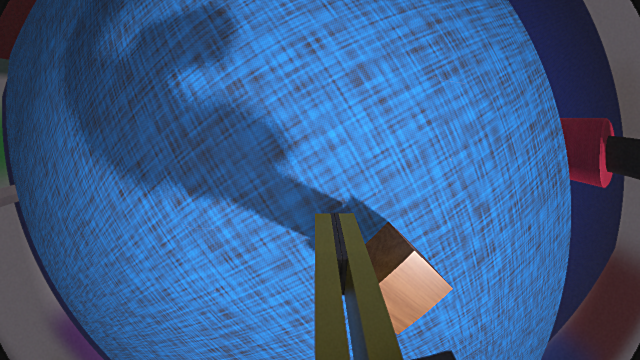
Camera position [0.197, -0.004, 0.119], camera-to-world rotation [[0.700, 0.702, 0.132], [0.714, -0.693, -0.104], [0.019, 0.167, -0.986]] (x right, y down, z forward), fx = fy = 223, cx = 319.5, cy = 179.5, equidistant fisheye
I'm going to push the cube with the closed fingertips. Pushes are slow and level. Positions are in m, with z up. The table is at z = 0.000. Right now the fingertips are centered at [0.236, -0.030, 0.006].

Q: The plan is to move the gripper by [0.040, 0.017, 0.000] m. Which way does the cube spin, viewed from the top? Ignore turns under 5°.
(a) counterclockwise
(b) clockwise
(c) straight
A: b
